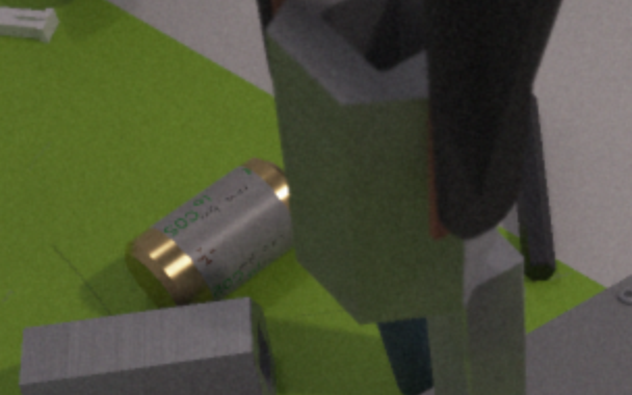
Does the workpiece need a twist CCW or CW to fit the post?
It needs a 5° twist CW.
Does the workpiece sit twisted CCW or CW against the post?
It sits twisted 5° CCW.
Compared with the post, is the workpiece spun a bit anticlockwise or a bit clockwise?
anticlockwise
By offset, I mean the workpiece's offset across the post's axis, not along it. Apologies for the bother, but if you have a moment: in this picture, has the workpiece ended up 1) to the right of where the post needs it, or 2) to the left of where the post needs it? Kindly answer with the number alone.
2
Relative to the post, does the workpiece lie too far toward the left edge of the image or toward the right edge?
It lies too far toward the left edge.
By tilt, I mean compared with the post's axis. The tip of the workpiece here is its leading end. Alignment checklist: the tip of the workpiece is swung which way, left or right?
left
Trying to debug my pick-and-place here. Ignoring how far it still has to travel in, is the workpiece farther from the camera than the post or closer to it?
Closer
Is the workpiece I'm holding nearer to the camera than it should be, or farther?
It's nearer than it should be.
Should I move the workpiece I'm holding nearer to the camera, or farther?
I should move it farther.
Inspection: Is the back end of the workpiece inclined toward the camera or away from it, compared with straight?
The back end is inclined 6° toward the camera.
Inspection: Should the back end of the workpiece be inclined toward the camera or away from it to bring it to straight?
The back end should be inclined 6° away from the camera.
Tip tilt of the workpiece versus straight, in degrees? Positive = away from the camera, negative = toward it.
+6°
